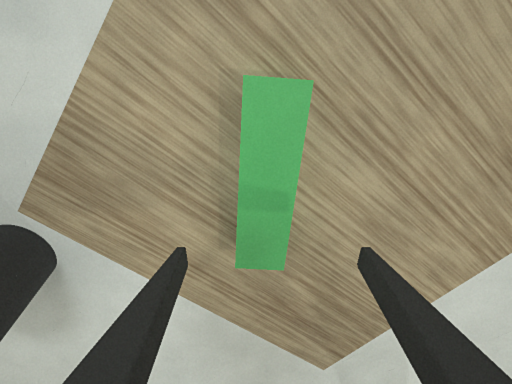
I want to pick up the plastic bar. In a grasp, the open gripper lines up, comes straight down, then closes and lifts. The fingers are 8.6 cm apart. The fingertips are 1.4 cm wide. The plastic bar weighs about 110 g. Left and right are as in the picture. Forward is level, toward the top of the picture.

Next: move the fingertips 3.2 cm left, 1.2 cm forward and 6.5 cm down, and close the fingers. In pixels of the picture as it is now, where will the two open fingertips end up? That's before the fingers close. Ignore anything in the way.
(163, 182) and (283, 182)

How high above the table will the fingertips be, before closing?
0.6 cm

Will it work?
No
